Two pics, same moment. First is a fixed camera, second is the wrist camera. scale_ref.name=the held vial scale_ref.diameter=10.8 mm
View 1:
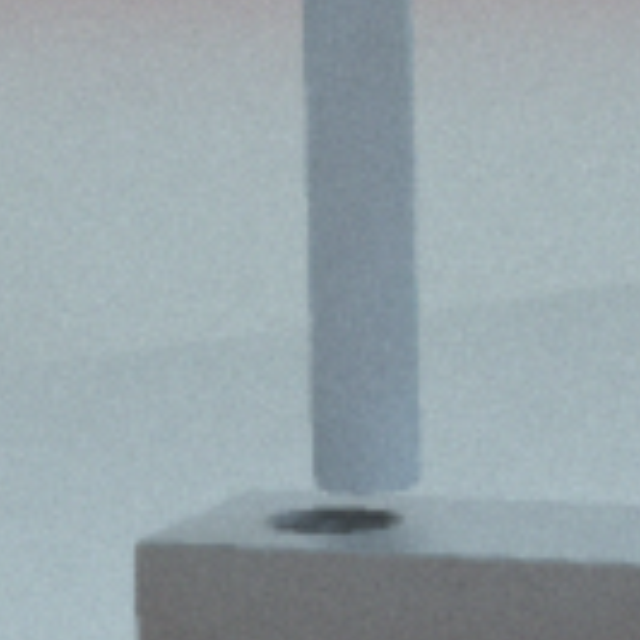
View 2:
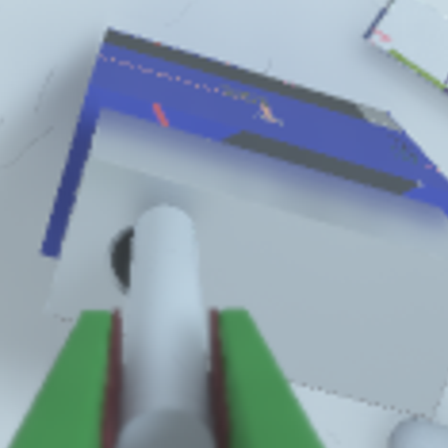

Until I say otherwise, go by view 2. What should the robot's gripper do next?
Shift the held vial 3.2 mm left and 6.1 mm to the far side. Then guide it straight in.
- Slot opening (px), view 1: [331, 520]
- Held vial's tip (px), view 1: [367, 486]
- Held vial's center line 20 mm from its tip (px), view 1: [363, 287]
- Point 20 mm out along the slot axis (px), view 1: [327, 320]
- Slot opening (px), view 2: [145, 262]
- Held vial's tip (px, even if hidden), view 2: [164, 233]
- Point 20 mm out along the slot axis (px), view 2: [144, 299]
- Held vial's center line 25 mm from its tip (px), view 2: [164, 279]
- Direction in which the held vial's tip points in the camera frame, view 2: [0.00, -0.23, 0.97]
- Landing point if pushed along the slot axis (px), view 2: [164, 229]
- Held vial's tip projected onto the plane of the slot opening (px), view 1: [367, 509]
